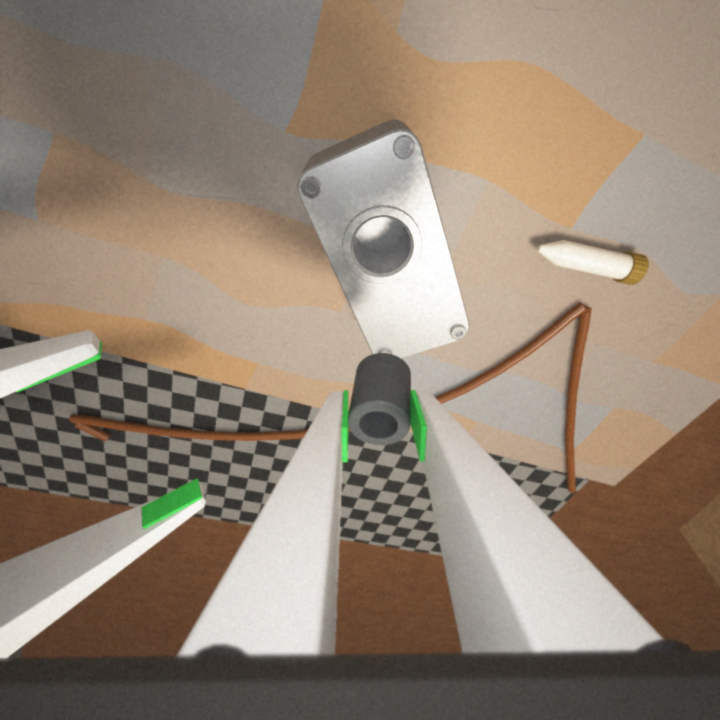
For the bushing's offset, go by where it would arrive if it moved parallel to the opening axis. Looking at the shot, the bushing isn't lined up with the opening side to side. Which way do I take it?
Right
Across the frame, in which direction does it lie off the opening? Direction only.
left
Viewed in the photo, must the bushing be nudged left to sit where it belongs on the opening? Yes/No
No
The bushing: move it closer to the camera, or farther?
Closer
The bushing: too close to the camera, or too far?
Too far
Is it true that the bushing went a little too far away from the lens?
Yes
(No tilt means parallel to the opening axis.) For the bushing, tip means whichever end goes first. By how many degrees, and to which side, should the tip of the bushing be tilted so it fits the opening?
6.9° to the left
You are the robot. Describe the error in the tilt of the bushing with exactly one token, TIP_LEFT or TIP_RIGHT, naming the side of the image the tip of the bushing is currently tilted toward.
TIP_RIGHT
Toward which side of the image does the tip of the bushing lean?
Right
